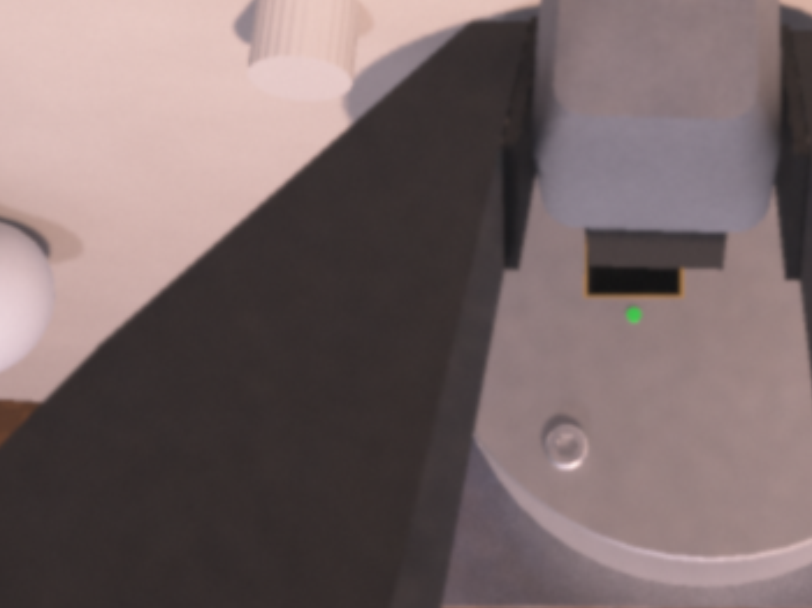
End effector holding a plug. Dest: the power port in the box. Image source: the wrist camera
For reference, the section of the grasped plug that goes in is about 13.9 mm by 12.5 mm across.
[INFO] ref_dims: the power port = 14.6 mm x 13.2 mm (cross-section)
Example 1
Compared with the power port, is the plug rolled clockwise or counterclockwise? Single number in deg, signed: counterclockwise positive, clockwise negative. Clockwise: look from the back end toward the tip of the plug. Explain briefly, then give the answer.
Across its tip, its midline runs from x=593, y=196 to x=723, y=200
Matched to the power port, that would run from x=593, y=198 to x=723, y=198
So it's rolled about 2° clockwise
Answer: -2

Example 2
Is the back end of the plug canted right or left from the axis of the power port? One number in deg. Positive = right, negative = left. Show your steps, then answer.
Tip at x=658, y=198
30 mm back along its center line: x=657, y=57
If it were straight, that would be at x=657, y=57
The difference has a component of 0.0 px left
At about 12.99 px/mm, that's 0.0 / 12.99 = 0.0 mm
Its back end leans asin(0.0 / 30) = 0° that way
Answer: 0

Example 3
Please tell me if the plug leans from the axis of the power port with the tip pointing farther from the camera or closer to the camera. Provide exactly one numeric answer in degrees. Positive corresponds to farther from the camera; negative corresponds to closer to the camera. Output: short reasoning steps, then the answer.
Tip at x=658, y=198
30 mm back along its center line: x=657, y=57
If it were straight, that would be at x=657, y=57
The difference has a component of 0.0 px closer to the camera
At about 11.6 px/mm, that's 0.0 / 11.6 = 0.0 mm
Its back end leans asin(0.0 / 30) = 0° that way
Answer: 0

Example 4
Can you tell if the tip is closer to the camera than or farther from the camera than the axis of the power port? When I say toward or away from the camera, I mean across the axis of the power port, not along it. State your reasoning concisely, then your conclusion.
Tip at x=658, y=198, power port at x=634, y=245
Gap along the axis ≈ 64.2 mm
Pushed straight in, it lands at x=659, y=371
Its miss has a component of 126.5 px closer to the camera
Scale that way ≈ 7.07 px/mm
Offset = 126.5 / 7.07 = 17.9 mm
Answer: Closer

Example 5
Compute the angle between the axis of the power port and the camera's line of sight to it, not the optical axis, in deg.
19
